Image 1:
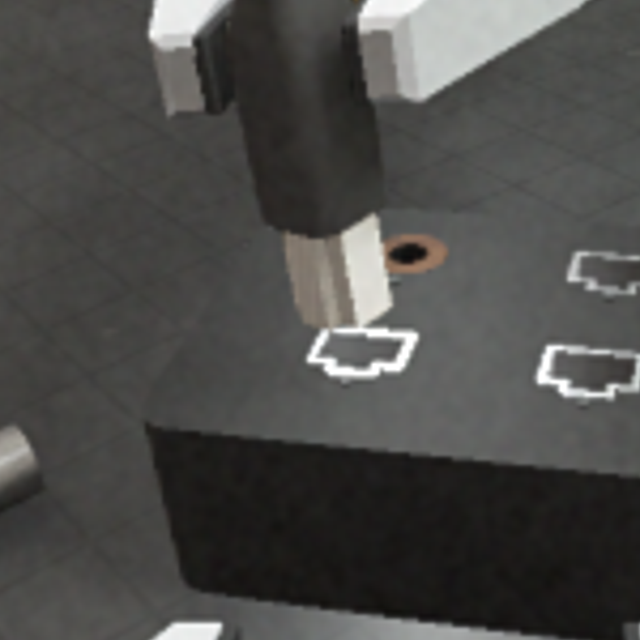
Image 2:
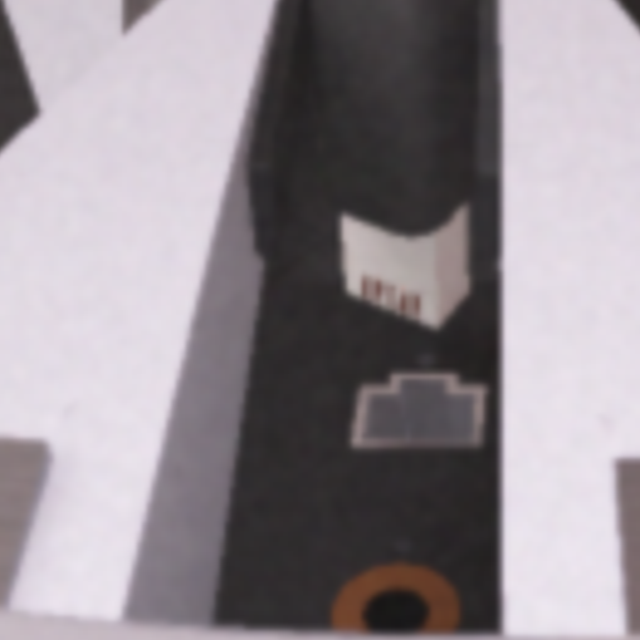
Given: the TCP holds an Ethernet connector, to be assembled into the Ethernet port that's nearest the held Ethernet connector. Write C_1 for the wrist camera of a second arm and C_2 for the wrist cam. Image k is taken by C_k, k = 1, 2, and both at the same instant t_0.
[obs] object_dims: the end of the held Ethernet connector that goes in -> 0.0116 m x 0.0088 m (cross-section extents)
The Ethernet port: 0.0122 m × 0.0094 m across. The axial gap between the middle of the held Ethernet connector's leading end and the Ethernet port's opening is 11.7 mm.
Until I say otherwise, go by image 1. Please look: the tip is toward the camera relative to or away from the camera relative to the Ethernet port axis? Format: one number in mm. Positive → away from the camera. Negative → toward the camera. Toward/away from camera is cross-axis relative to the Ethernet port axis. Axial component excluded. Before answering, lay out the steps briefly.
Image 1: tip at (344, 309), Ethernet port at (362, 347)
Image 2: tip at (407, 293), Ethernet port at (419, 416)
Let g be the gap along the axis, d the offset away from image 1's camera, and s the offset to the right in image 1
s ≈ -1.9 mm
In image 1 it looks 5.5 mm out along the axis: 0.83 g + 0.55 d = 5.5
In image 2 it looks 13.8 mm out along the axis: 0.69 g - 0.72 d - 0.1 s = 13.8
Solving: g = 11.7 mm, d = -7.7 mm
Answer: -7.7
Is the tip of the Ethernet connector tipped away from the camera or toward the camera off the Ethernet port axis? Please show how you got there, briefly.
Tip at (344, 309)
30 mm back along its center line: (305, 104)
If it were straight, that would be at (323, 105)
The difference has a component of 3.3 px away from the camera
At about 3.11 px/mm, that's 3.3 / 3.11 = 1.1 mm
Its upper end leans asin(1.1 / 30) = 2° that way, so its tip points toward the camera
Answer: toward
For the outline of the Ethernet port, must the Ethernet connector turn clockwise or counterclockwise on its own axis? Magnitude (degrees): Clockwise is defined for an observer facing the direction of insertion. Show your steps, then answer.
Across its tip, its midline runs from (321, 324) to (365, 294)
Matched to the Ethernet port, that would run from (334, 326) to (353, 292)
So it's rolled about 26° clockwise
Answer: 26° counterclockwise
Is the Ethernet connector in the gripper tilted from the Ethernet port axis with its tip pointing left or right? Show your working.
Tip at (344, 309)
30 mm back along its center line: (305, 104)
If it were straight, that would be at (323, 105)
The difference has a component of 17.3 px left
At about 8.07 px/mm, that's 17.3 / 8.07 = 2.1 mm
Its upper end leans asin(2.1 / 30) = 4° that way, so its tip points right
Answer: right
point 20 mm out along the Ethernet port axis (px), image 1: (349, 227)
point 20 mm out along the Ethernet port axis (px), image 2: (398, 285)
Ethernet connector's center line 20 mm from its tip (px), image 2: (401, 152)
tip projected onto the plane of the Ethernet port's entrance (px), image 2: (418, 367)
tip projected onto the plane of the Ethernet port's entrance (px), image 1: (351, 379)
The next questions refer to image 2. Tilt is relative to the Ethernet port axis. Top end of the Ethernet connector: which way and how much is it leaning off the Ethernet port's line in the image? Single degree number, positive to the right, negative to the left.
4°
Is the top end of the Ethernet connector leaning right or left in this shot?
Right.
